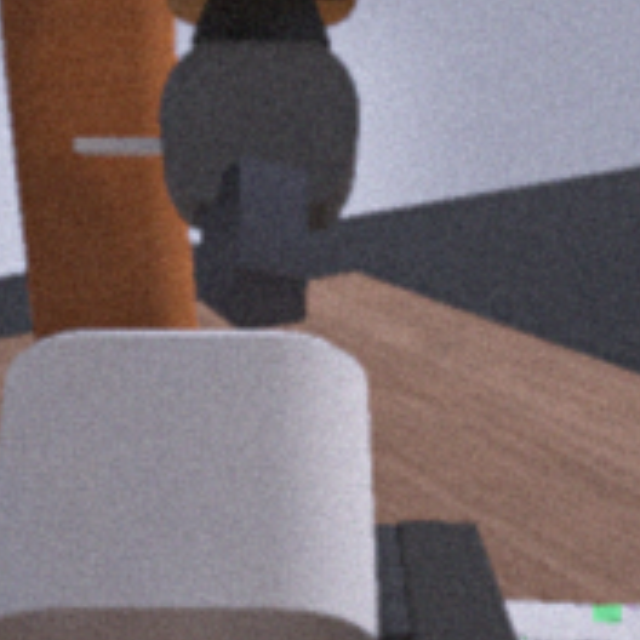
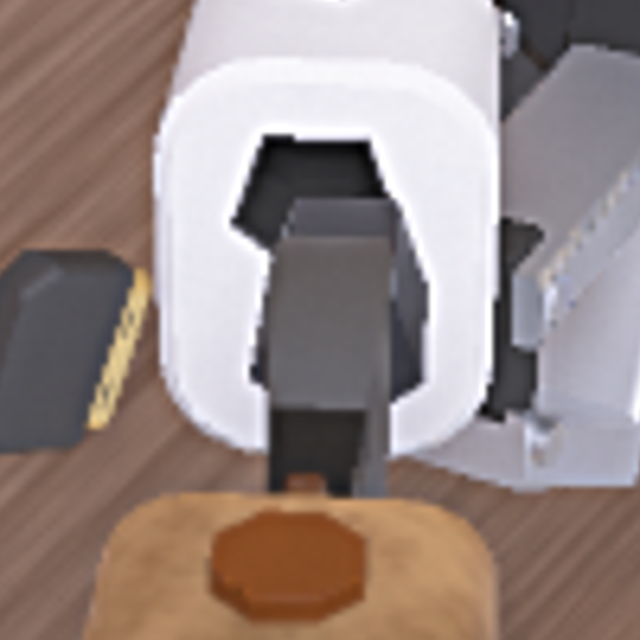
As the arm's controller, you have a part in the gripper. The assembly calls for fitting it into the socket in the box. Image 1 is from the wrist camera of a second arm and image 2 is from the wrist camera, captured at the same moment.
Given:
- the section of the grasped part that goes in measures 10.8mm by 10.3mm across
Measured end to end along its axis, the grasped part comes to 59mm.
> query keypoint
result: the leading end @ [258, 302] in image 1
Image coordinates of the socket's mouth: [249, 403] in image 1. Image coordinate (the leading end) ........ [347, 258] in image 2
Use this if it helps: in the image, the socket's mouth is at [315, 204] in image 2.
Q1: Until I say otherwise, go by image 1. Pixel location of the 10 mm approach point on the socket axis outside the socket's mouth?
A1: [251, 313]

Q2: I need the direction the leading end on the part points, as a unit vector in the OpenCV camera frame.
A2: [0.00, 0.82, -0.57]

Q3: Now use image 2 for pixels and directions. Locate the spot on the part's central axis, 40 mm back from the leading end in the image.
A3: [307, 608]

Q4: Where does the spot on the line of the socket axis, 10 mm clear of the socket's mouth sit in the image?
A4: [305, 270]

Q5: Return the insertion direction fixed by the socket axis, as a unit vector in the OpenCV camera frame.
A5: [0.04, -0.48, 0.88]

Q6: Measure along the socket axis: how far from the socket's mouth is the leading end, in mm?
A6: 9.3 mm

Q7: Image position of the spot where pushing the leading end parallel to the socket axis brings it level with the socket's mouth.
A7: [354, 196]

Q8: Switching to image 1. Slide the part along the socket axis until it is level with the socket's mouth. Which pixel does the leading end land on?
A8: [257, 386]

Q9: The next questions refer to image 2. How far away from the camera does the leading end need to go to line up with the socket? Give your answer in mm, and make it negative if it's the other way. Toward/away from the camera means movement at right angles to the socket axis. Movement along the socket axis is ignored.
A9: 1.0

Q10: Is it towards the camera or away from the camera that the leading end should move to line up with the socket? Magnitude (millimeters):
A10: Away, 1.0 mm

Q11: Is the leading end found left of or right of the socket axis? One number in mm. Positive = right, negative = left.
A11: 2.6

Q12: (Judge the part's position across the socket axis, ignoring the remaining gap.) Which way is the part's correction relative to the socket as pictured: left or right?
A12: Left

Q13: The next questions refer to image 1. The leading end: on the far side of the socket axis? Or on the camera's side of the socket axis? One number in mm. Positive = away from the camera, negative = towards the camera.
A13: -2.7

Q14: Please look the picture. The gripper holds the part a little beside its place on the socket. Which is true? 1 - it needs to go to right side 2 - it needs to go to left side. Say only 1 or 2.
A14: 2

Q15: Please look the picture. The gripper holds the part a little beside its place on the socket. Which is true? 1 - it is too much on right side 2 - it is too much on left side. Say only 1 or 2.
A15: 1
